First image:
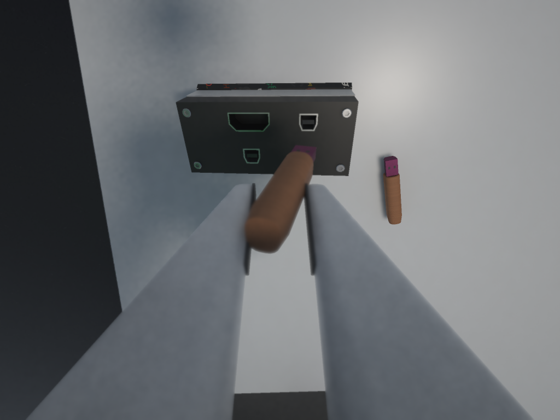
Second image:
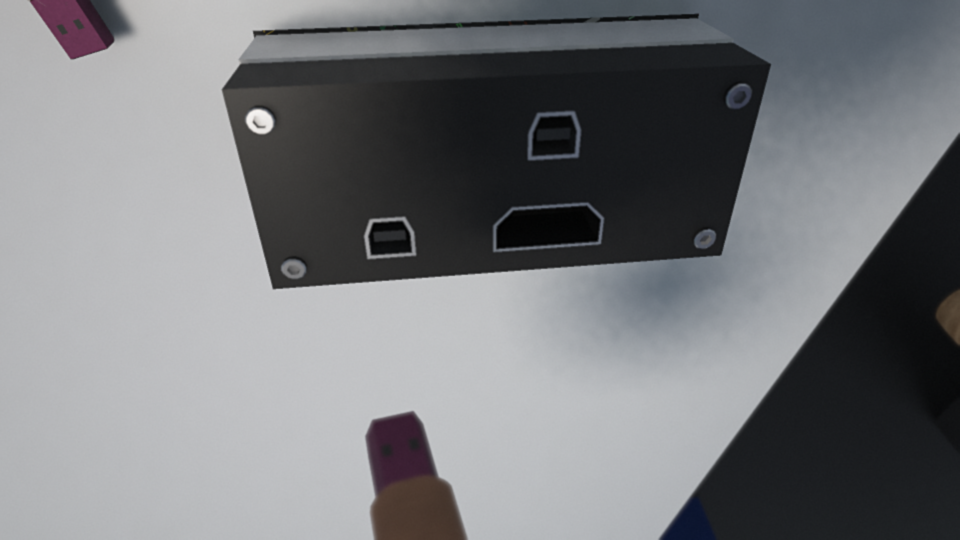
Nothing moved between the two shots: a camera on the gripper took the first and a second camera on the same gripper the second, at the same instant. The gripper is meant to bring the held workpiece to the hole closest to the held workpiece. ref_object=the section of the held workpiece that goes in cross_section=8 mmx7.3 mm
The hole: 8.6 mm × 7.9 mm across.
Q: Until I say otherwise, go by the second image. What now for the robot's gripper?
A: Tilt the held workpiece's rear end 10° left, pivoting on its tip. Move the held workpiece 1 mm left and 1 mm to the near side. Then slide it straight in.
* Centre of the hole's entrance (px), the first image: [308, 122]
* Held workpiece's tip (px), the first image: [305, 154]
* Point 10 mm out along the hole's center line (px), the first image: [308, 127]
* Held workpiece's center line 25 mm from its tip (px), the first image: [290, 183]
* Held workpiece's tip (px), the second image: [394, 432]
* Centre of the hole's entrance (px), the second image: [389, 237]
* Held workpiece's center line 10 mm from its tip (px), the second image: [408, 493]
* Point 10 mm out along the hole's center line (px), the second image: [389, 265]
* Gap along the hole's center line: 50 mm
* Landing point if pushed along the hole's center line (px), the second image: [394, 241]
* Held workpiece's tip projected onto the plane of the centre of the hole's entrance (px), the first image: [306, 120]
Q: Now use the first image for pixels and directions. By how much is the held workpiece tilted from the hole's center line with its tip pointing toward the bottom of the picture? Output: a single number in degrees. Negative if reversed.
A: 0
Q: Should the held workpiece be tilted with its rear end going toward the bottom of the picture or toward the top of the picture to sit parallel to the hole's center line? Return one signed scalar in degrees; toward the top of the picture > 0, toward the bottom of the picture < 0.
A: 0
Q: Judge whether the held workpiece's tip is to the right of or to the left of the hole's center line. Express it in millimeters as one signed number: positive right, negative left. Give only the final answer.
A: -1
